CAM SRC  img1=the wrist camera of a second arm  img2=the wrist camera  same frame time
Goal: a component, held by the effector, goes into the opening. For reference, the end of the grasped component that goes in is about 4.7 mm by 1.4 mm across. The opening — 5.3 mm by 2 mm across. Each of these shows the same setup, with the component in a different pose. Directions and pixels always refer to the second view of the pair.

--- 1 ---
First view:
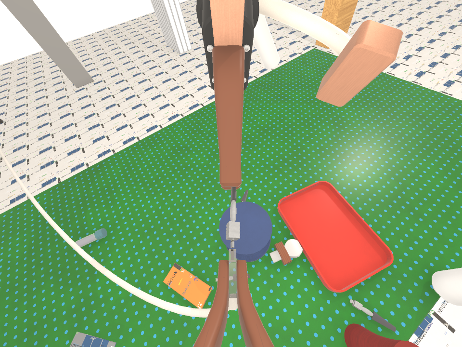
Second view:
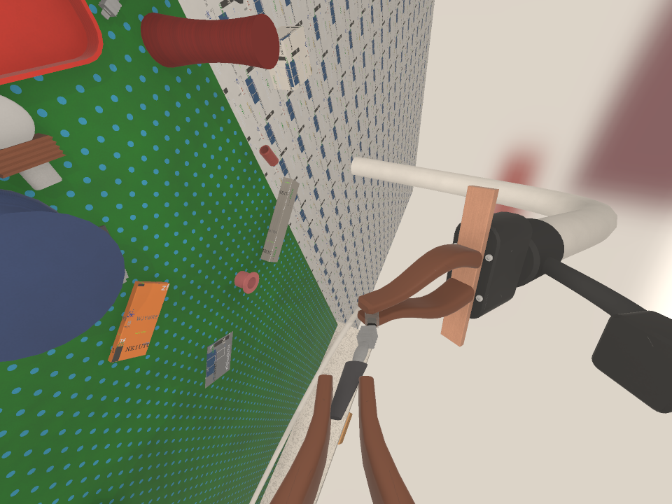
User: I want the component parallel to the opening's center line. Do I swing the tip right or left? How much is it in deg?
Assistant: 14° left
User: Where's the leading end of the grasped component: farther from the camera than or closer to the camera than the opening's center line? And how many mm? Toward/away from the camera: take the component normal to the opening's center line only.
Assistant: 0 mm
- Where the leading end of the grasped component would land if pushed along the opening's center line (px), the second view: (371, 324)

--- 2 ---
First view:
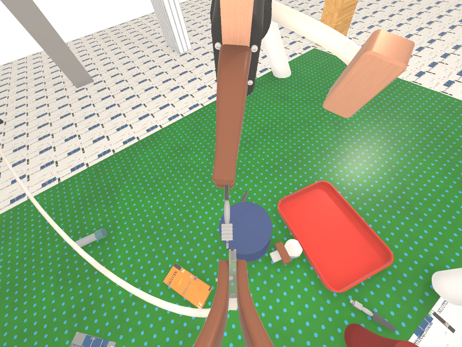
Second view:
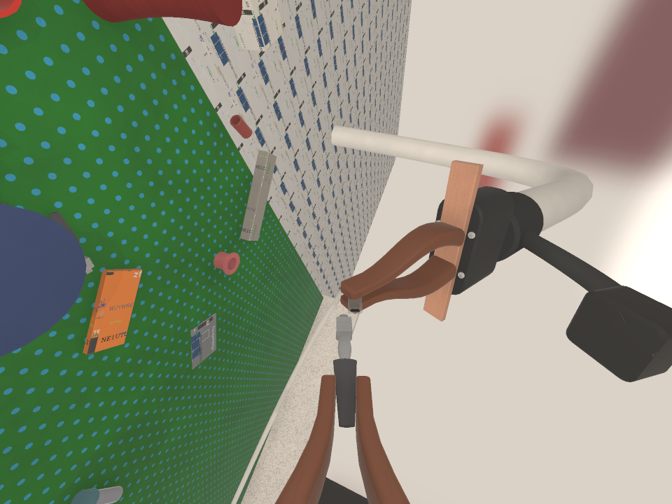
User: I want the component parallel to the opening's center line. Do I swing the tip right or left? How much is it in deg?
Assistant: 3° right
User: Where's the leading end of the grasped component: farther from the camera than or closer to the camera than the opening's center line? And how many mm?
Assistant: 3 mm farther
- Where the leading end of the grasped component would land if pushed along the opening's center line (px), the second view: (343, 314)

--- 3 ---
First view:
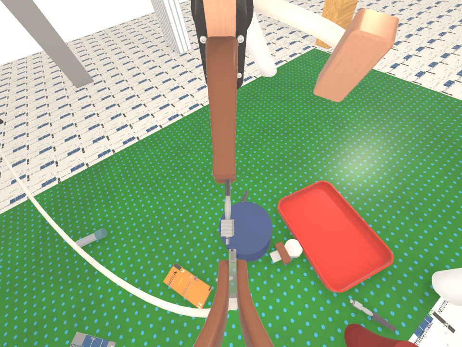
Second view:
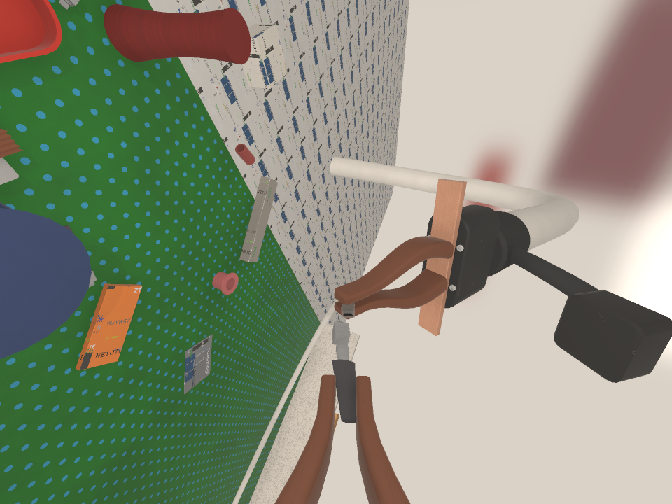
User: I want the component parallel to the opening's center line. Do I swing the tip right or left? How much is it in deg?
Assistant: 5° right
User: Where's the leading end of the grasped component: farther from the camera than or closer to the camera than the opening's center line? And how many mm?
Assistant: 3 mm farther
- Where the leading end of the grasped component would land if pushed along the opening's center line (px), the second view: (340, 318)

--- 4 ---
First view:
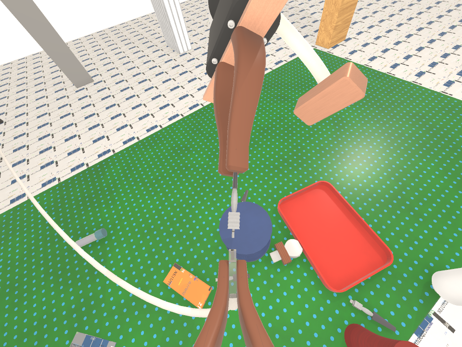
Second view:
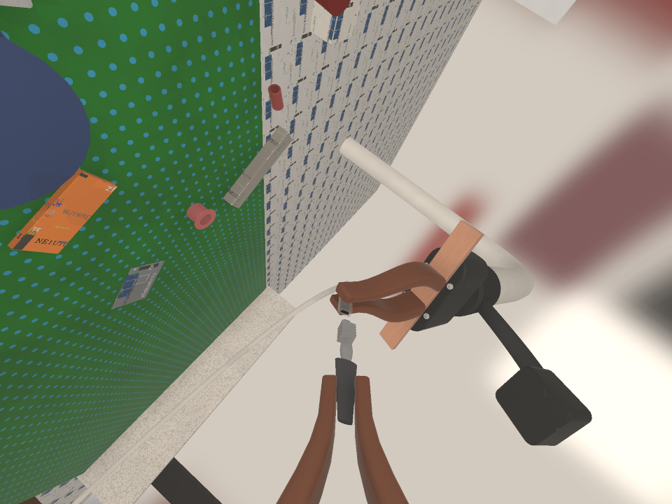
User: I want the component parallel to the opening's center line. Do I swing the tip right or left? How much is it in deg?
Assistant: 1° right
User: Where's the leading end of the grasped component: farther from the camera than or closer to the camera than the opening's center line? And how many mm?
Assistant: 0 mm
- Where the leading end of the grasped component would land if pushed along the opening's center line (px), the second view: (347, 312)

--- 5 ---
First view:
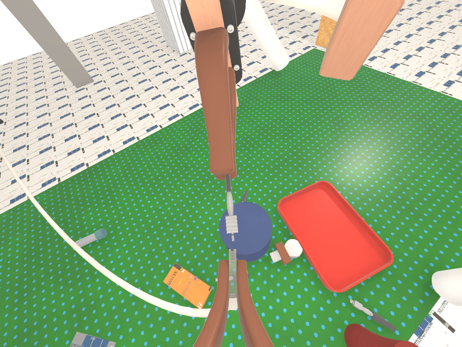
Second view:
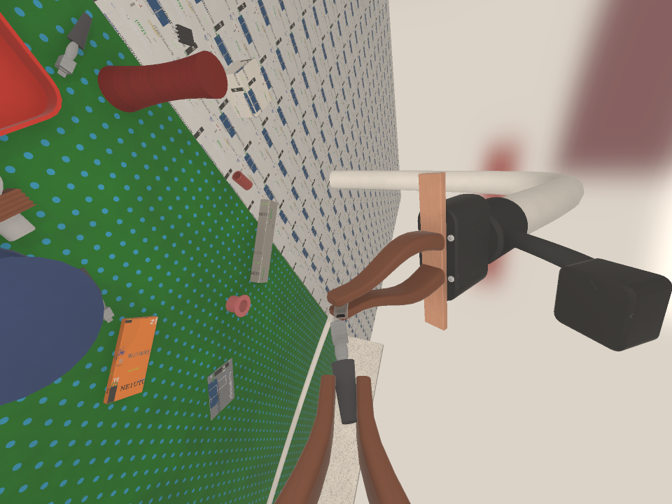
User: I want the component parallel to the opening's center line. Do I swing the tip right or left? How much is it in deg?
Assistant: 7° right
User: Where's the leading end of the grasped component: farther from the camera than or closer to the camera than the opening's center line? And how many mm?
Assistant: 0 mm
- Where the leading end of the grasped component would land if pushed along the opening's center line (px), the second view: (338, 315)

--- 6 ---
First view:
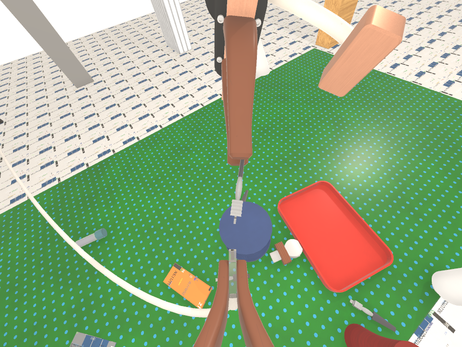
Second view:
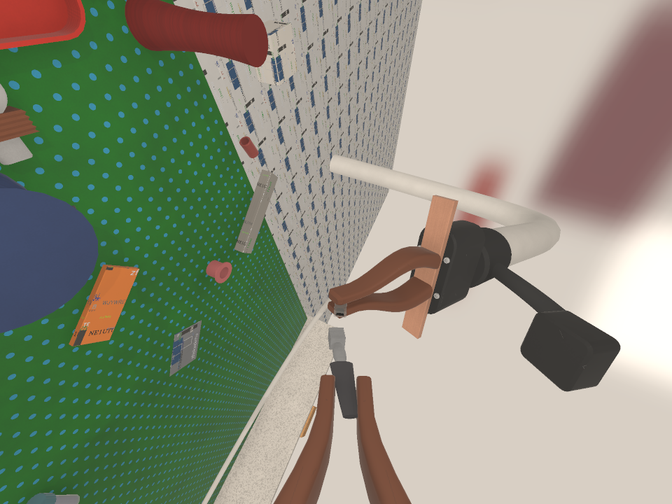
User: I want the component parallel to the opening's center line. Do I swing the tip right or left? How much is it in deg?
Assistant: 8° right
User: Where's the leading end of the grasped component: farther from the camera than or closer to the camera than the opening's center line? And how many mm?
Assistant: 2 mm closer
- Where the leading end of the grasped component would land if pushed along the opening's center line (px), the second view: (336, 311)
